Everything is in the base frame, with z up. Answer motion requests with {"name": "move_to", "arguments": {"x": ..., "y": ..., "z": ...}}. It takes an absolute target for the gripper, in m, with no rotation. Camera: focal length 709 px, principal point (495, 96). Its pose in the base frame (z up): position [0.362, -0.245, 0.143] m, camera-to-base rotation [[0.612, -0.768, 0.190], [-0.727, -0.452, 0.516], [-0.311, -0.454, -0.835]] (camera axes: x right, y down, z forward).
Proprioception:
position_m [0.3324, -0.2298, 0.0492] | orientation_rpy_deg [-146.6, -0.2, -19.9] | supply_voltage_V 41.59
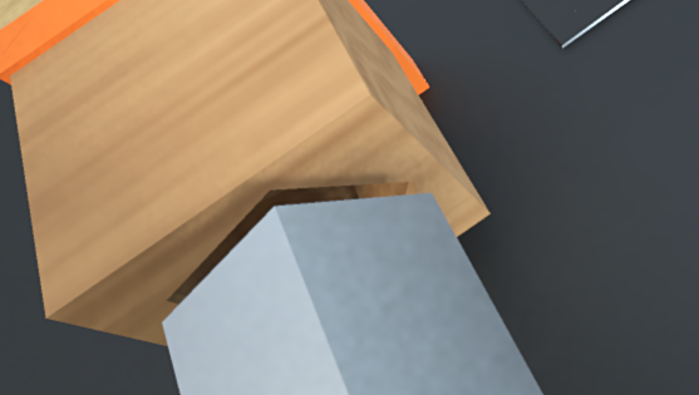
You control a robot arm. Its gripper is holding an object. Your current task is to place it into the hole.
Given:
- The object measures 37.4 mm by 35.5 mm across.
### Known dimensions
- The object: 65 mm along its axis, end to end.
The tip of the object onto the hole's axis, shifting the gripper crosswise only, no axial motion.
{"name": "move_to", "arguments": {"x": 0.3275, "y": -0.2280, "z": 0.0361}}
